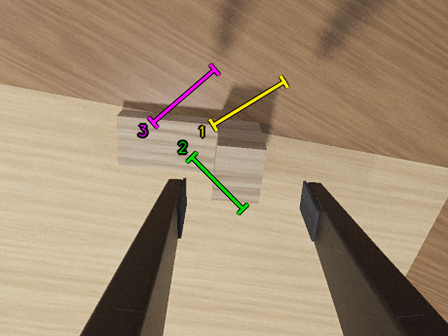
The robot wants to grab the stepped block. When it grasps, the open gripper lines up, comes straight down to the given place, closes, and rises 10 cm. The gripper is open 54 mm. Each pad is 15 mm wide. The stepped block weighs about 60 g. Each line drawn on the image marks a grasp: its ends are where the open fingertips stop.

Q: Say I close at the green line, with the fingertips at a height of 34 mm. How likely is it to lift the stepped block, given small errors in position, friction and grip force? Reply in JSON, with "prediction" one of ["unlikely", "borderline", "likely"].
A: {"prediction": "unlikely"}
